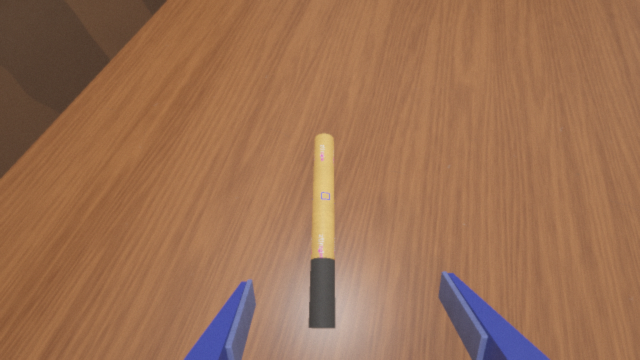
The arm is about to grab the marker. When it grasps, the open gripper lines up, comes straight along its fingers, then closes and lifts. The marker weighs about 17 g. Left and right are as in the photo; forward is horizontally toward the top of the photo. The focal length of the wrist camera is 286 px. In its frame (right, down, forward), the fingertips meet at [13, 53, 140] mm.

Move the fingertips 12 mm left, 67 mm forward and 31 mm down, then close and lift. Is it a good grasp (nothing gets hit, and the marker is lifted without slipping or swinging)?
No.

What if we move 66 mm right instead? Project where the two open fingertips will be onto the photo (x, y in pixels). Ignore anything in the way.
[388, 291] and [576, 283]

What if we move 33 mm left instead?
[189, 292] and [372, 284]

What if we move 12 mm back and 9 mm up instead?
[246, 318] and [452, 310]

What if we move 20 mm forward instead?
[258, 250] and [431, 243]

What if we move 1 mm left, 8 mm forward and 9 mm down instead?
[258, 279] and [429, 272]

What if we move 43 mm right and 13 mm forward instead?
[341, 264] and [520, 257]

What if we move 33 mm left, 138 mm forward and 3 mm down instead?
[231, 93] and [355, 88]

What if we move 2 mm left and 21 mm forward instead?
[255, 248] and [428, 241]
